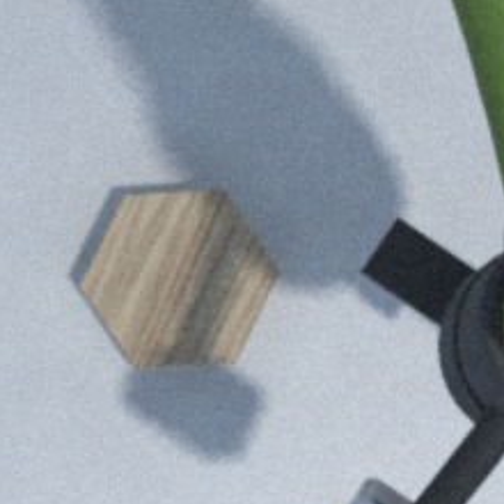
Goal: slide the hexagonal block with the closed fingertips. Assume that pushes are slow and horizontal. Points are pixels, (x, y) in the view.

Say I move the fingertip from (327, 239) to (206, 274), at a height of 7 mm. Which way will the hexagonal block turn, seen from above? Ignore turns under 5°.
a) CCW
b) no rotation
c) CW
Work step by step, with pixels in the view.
In the view, it goes mostly left.
The center of mass is at (180, 280).
The push's line passes through the center of mass.
Pushing left, through the center of mass, slides it with almost no turn.
Answer: b
